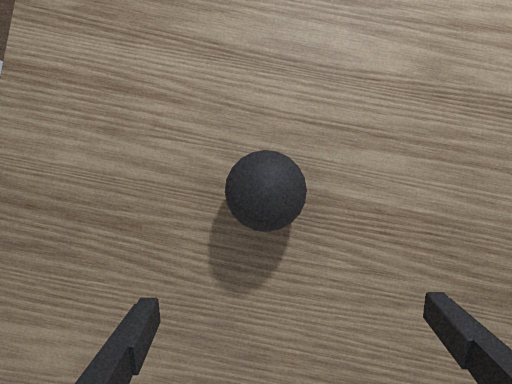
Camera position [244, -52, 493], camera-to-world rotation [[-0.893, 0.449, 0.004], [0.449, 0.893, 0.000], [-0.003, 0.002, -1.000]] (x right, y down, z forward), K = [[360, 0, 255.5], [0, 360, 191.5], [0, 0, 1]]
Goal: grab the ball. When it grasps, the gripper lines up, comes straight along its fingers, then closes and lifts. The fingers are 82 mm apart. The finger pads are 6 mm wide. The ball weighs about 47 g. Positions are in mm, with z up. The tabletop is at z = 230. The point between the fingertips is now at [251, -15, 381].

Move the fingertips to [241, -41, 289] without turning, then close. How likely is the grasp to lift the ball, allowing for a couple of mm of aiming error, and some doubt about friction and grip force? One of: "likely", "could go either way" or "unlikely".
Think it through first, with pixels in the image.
Open fingertips: [198, 207] and [342, 204]
Their height above the table: 59 mm
Way in: clear.
Between the pads: nothing. They close 6 mm short of it.
Answer: unlikely
